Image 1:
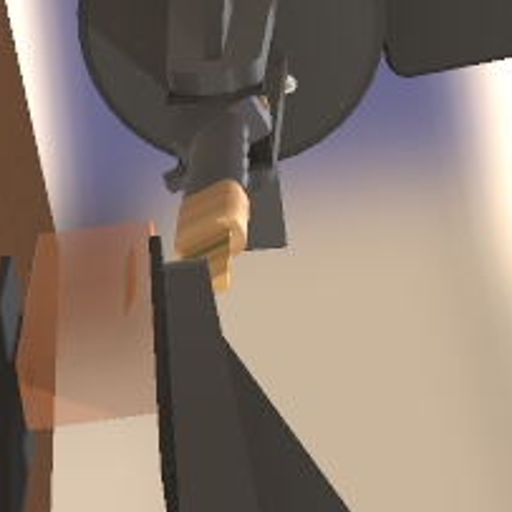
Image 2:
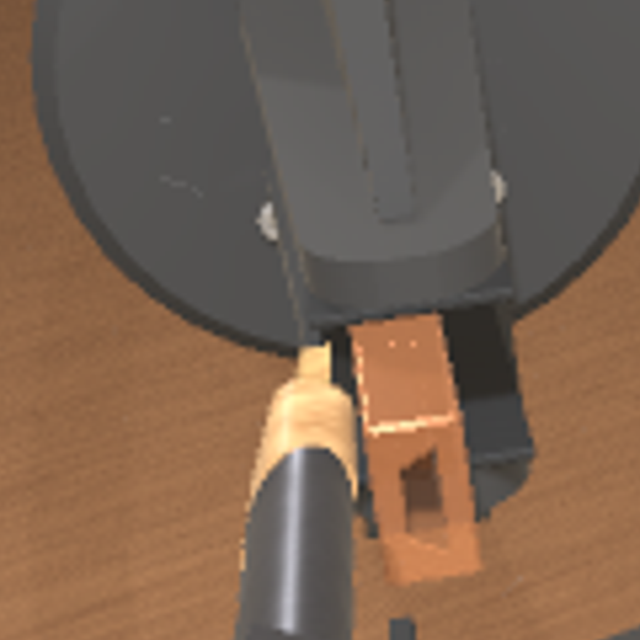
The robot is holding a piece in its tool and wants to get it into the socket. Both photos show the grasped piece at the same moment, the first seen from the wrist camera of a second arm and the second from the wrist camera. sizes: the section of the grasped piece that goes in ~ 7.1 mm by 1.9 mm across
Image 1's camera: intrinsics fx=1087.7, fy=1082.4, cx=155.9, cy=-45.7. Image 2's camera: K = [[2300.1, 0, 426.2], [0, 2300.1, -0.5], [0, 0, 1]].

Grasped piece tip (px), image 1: (206, 291)
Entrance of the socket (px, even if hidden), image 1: (99, 254)
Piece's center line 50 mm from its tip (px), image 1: (218, 153)
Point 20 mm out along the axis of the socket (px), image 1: (102, 189)
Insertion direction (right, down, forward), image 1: [0.03, 0.17, -0.99]
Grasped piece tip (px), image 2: (306, 385)
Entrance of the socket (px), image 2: (423, 503)
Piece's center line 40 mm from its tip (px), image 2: (294, 622)
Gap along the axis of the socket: 1.7 mm
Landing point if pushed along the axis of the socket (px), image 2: (305, 375)
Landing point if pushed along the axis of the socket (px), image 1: (207, 298)
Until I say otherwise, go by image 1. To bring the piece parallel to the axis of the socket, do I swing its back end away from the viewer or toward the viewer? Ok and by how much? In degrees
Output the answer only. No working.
Toward, 1.5 degrees
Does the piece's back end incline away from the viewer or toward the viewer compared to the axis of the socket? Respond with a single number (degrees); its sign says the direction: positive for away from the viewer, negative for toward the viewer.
1.5
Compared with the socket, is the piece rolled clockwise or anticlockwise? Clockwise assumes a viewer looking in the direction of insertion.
Clockwise
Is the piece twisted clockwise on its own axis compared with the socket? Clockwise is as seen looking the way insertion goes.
Yes
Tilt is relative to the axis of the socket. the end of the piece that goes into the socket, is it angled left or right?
left
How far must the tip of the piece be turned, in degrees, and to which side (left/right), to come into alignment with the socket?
6.4 degrees, right
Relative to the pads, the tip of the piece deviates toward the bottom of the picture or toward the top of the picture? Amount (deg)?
0.0 degrees
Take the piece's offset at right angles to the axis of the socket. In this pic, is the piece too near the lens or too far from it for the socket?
Too far
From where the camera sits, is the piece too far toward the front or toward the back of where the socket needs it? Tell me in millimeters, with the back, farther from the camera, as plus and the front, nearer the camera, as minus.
+6.3 mm
